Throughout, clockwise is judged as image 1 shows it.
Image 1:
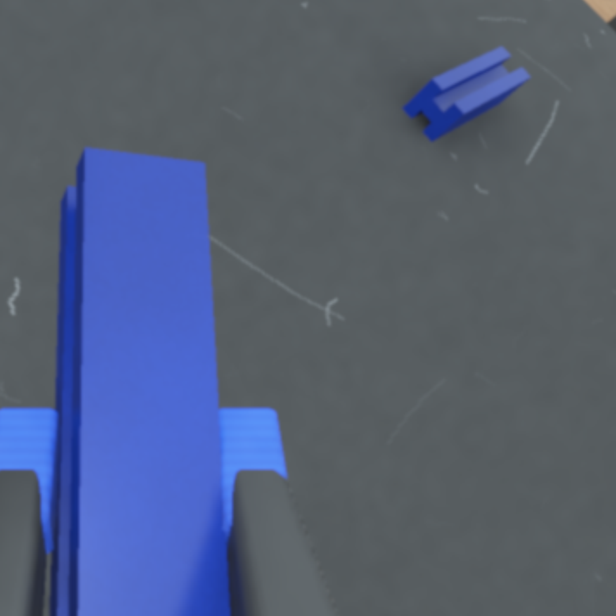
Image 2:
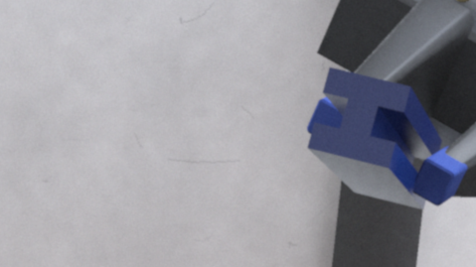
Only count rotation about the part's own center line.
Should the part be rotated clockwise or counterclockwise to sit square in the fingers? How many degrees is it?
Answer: counterclockwise, 16 deg

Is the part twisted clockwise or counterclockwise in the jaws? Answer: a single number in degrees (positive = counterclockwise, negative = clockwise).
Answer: -16
